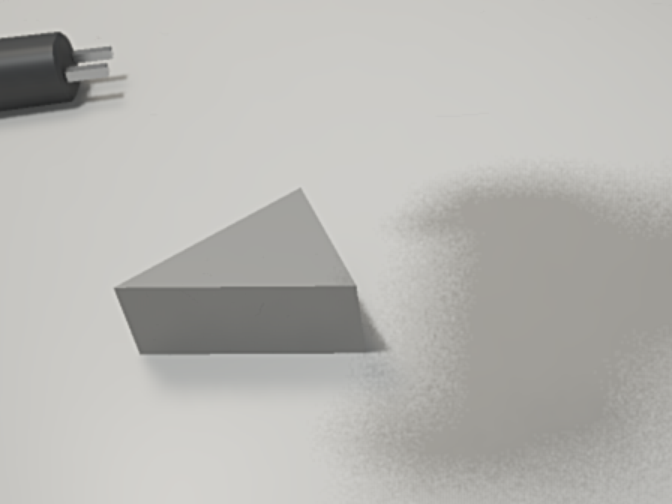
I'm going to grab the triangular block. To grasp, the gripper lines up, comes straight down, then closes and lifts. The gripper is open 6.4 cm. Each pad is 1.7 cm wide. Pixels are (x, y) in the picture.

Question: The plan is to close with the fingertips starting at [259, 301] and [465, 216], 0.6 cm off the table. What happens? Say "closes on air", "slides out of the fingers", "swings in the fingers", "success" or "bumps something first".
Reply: bumps something first
